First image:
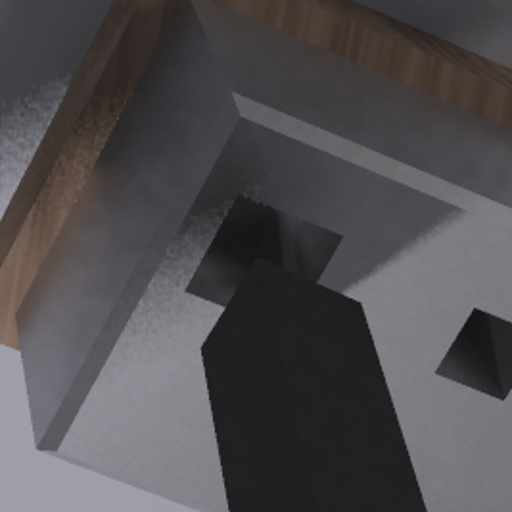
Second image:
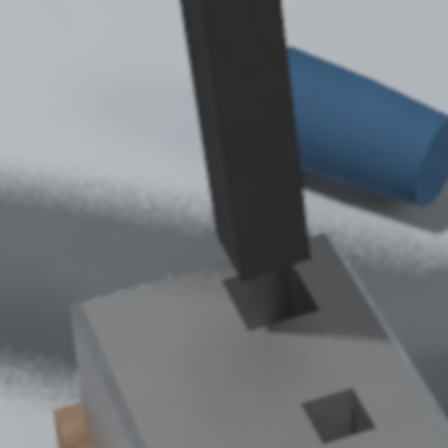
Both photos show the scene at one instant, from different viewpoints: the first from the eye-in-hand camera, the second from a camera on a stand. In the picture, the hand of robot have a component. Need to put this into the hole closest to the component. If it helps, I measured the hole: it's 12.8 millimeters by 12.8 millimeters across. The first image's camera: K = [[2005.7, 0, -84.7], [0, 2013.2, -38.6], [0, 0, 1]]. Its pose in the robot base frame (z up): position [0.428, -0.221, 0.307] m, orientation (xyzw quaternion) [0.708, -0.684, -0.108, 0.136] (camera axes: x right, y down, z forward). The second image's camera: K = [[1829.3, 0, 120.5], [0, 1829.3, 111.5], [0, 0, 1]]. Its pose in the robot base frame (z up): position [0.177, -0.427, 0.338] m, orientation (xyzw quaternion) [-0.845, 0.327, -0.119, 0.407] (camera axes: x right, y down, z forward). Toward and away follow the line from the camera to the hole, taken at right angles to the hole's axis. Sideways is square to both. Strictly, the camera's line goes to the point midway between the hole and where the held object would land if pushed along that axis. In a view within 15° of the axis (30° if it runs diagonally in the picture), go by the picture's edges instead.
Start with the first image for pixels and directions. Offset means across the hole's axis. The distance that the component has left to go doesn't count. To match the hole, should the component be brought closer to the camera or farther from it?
Closer

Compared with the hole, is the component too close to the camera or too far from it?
Too far

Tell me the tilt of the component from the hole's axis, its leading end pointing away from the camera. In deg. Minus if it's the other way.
-1

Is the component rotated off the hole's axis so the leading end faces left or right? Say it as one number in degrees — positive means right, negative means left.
5

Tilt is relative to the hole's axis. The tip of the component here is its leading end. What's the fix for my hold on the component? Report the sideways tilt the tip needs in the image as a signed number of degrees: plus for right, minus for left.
-5°

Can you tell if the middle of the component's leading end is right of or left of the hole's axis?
Left

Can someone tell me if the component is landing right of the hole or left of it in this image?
It's landing left of it.
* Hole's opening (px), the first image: (263, 263)
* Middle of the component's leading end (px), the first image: (280, 325)
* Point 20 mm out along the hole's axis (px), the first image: (303, 361)
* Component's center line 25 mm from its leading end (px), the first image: (317, 477)
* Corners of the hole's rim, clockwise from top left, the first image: (238, 193), (343, 236), (288, 332), (184, 291)
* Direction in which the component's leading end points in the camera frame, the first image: [0.03, -0.39, 0.92]
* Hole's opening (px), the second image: (270, 295)
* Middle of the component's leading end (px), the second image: (263, 247)
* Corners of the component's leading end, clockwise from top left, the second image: (216, 236), (284, 213), (311, 259), (241, 282)
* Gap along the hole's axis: 11.5 mm
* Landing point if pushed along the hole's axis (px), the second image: (264, 296)
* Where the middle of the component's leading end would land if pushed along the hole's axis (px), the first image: (258, 271)

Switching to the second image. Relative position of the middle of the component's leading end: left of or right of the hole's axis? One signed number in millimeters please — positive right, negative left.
-1.0

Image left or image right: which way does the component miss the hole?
Image left
